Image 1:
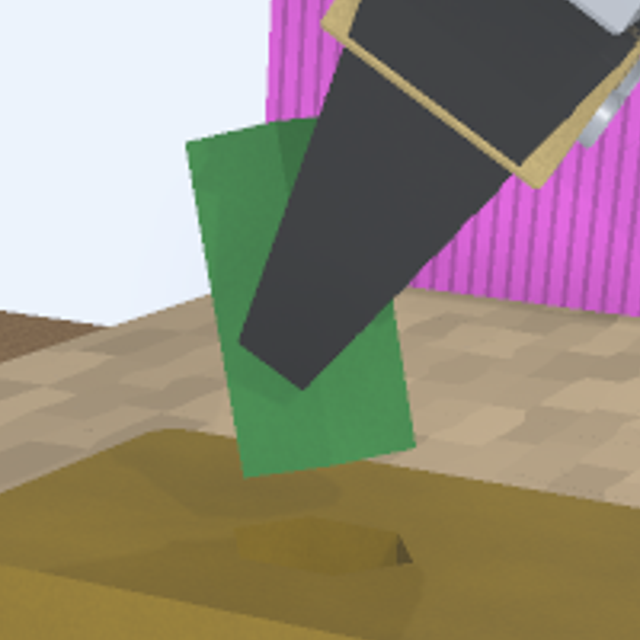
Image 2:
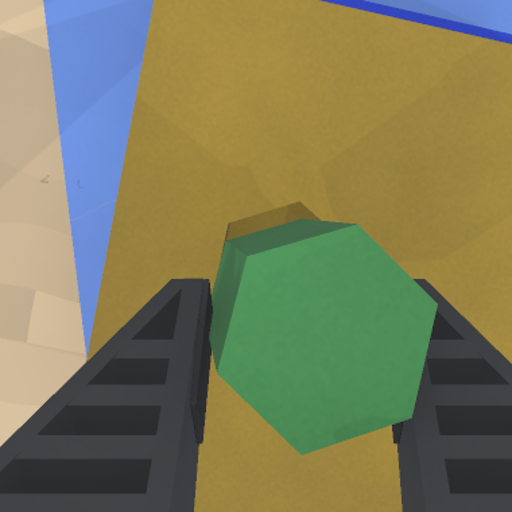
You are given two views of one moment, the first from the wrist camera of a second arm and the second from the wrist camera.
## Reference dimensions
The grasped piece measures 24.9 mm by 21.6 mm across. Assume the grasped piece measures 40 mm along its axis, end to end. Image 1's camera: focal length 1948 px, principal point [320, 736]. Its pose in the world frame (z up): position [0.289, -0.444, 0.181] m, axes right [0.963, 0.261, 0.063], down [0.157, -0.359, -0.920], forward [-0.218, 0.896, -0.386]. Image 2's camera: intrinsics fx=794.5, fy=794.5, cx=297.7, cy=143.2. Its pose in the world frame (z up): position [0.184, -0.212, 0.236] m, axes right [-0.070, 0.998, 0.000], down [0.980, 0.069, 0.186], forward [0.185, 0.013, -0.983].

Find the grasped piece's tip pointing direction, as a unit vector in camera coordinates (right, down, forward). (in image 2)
[-0.15, 0.08, 0.99]
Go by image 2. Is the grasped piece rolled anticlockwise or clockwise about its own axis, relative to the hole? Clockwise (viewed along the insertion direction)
clockwise
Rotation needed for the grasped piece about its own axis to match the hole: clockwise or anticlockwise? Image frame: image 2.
anticlockwise
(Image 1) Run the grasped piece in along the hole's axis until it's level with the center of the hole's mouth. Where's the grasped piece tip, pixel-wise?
[321, 544]
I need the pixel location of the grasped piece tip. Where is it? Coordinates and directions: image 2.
[282, 296]
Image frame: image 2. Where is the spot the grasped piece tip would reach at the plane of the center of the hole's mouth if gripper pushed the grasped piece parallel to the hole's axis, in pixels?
[283, 271]
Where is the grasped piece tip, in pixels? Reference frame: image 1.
[327, 460]
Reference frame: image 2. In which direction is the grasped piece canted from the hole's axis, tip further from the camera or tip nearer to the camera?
further
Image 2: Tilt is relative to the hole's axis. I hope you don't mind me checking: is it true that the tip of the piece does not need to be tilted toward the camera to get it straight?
No
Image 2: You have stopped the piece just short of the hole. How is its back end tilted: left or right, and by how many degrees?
Right, 7.6°
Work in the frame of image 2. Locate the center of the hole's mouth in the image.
[283, 271]
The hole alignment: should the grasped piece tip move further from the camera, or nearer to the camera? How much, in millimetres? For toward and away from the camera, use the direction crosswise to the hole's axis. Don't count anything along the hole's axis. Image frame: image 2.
0.0 mm
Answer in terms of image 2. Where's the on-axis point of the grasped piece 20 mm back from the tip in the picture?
[301, 312]
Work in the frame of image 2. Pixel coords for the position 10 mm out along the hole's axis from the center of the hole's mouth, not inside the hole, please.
[282, 293]
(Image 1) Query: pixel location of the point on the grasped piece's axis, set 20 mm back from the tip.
[300, 300]
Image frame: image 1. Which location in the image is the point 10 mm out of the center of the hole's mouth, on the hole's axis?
[326, 469]
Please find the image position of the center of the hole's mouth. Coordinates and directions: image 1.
[321, 544]
